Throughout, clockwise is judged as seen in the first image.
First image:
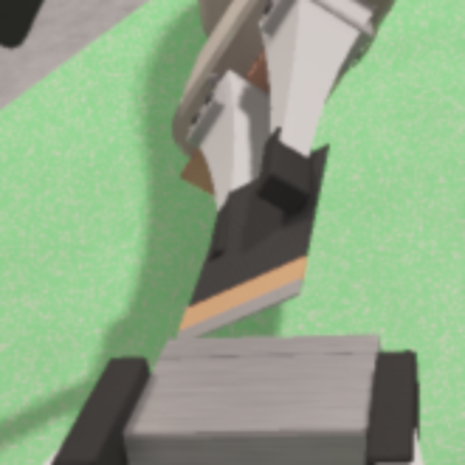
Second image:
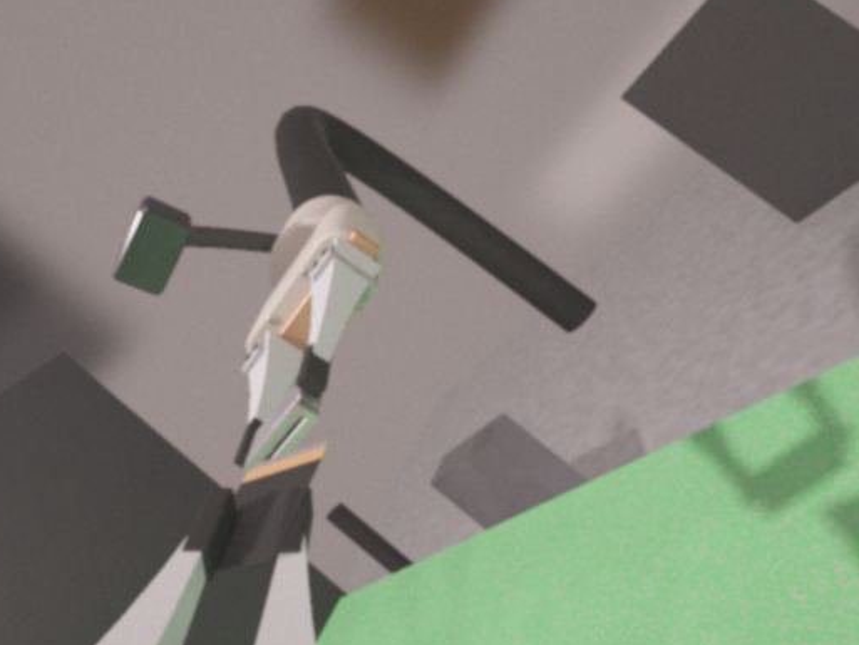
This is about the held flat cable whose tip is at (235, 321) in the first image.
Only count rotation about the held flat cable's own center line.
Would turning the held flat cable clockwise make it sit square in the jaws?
no
